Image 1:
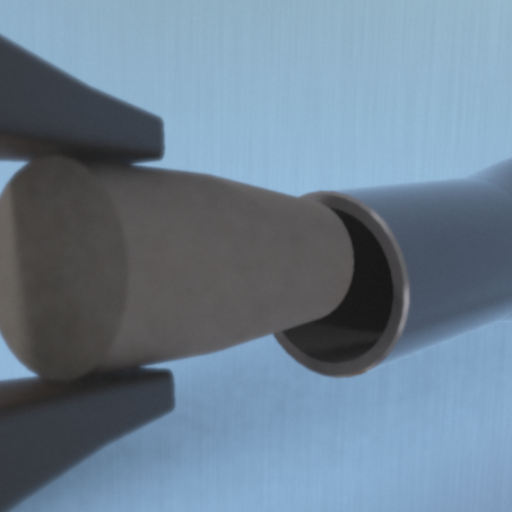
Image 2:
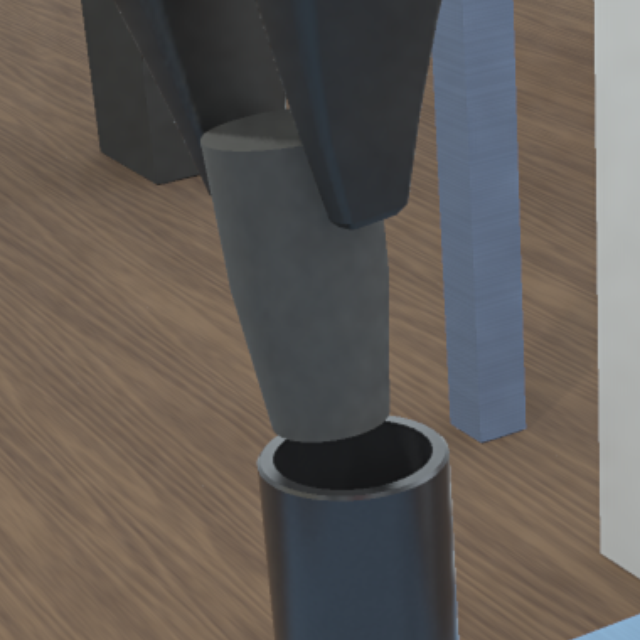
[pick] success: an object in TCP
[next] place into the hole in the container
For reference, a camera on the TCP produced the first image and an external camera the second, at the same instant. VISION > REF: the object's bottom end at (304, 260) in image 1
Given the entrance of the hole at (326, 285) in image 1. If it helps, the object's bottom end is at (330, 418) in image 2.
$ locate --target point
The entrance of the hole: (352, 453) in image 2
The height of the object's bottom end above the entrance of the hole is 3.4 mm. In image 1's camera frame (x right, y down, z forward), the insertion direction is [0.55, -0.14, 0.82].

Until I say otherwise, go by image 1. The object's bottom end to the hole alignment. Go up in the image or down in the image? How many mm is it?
Down, 3.4 mm

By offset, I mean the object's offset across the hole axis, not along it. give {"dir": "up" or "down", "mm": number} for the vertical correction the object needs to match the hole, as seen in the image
{"dir": "down", "mm": 3.4}

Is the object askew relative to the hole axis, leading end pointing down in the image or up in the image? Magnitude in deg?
Down, 5°
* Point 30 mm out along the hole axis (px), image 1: (134, 330)
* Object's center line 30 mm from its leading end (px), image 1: (94, 267)
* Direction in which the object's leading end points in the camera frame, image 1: [0.57, -0.05, 0.82]
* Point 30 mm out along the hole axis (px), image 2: (334, 206)
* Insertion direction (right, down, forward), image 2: [0.06, 0.88, 0.46]
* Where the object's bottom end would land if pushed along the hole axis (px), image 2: (333, 445)
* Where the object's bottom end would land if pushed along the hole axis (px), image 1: (322, 257)

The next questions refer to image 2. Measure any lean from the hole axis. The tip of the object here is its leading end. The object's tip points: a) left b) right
b

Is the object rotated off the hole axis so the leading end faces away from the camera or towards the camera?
Towards

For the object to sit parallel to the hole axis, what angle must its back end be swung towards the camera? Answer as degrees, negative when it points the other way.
4
